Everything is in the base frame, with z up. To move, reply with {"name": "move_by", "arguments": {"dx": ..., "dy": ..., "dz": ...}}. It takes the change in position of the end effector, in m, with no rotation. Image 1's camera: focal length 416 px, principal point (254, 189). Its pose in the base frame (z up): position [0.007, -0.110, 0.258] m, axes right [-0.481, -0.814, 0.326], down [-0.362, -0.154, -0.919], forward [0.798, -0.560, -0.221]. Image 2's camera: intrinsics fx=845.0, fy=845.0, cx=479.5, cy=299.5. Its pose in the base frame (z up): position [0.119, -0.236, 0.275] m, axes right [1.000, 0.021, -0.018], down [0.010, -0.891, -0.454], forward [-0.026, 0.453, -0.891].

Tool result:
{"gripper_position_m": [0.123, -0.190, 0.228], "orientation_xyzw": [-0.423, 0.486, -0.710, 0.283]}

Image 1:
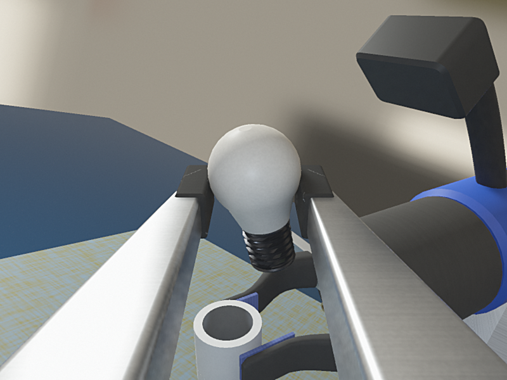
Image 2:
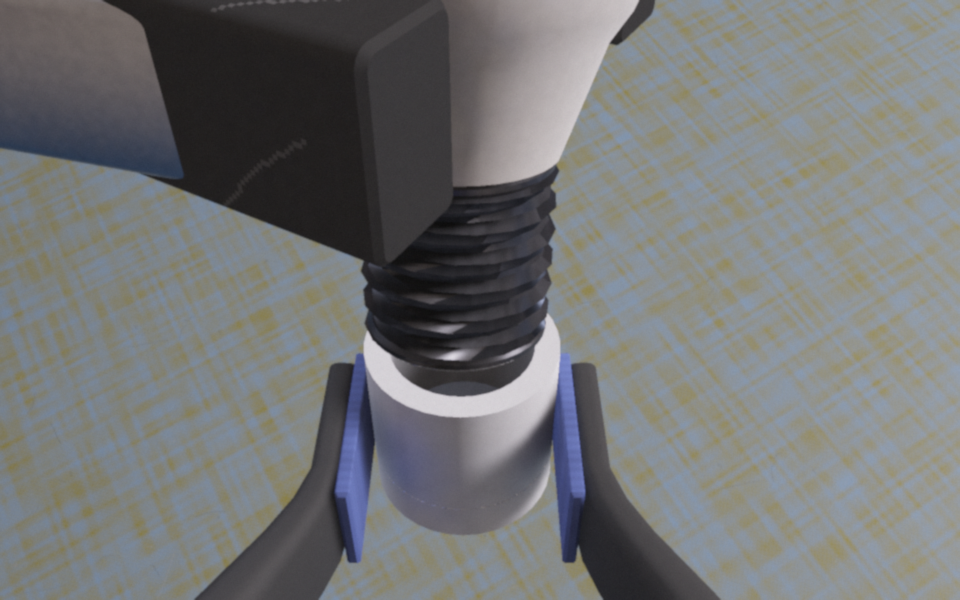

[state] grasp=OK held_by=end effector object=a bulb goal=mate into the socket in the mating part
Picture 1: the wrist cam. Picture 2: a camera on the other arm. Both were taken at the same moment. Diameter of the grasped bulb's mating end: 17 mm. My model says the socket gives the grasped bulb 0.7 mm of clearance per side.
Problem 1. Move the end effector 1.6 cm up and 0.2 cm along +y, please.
{"name": "move_by", "arguments": {"dx": 0.000, "dy": 0.002, "dz": 0.016}}

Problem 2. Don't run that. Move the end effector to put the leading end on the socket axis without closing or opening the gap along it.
{"name": "move_by", "arguments": {"dx": -0.001, "dy": 0.018, "dz": -0.007}}
